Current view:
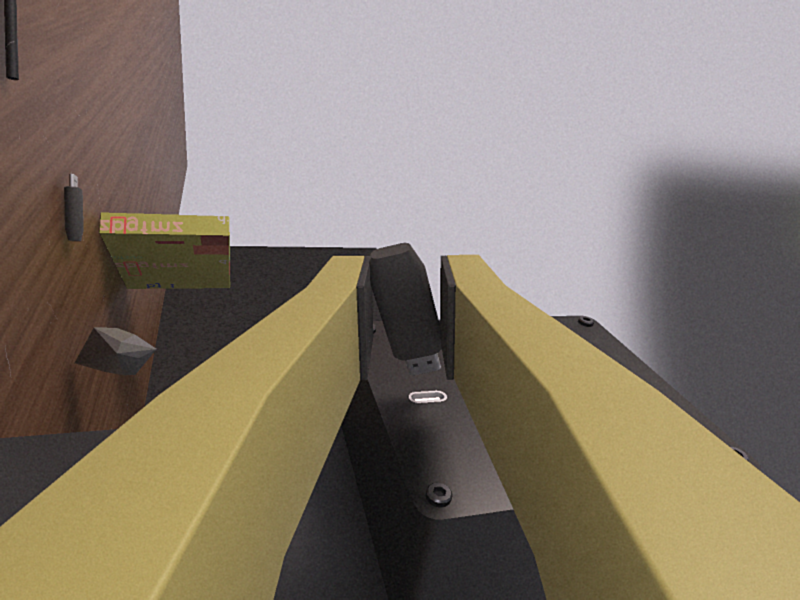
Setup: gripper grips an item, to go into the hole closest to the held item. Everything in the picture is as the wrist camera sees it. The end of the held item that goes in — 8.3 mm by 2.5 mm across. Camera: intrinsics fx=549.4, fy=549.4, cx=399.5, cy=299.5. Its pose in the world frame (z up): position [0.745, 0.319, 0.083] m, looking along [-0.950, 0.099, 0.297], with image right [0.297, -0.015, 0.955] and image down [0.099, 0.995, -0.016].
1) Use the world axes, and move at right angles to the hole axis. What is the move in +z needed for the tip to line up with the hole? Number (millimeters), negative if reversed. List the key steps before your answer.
Move right ≈ 1.9 mm, along [0.38, 0.15, 0.91]
Move away from the camera ≈ -0.5 mm, along [-0.84, -0.34, 0.41]
z: 1.9 × 0.91 + -0.5 × 0.41 = 1.5 mm
Final answer: 1.5
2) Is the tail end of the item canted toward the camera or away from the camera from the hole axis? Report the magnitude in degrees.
toward, 9°
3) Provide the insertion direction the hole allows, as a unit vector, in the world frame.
[-0.38, 0.93, 0.00]
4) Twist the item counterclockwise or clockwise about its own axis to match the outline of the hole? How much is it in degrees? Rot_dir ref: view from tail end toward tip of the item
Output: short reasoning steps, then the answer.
Across its tip, its midline runs from [409, 373] to [440, 367]
Matched to the hole, that would run from [410, 376] to [439, 364]
So it's rolled about 15° clockwise
Final answer: counterclockwise, 15°
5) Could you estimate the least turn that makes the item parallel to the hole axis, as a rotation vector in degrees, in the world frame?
[-20, -8, 1]
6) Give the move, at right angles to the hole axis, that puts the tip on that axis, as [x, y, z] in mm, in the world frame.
[1.2, 0.5, 1.5]
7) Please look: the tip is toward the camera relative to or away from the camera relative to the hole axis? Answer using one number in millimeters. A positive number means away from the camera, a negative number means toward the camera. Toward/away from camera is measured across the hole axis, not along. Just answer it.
0.5
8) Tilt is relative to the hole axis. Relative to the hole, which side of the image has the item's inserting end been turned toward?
Right
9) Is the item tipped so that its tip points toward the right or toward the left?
Its tip points toward the right.
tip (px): [425, 370]
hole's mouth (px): [427, 396]
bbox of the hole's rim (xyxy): [411, 392, 444, 401]
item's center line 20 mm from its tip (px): [406, 306]
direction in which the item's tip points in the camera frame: [0.24, 0.82, 0.52]
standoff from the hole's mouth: 7.4 mm
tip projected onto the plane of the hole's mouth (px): [420, 394]
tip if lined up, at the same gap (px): [432, 373]
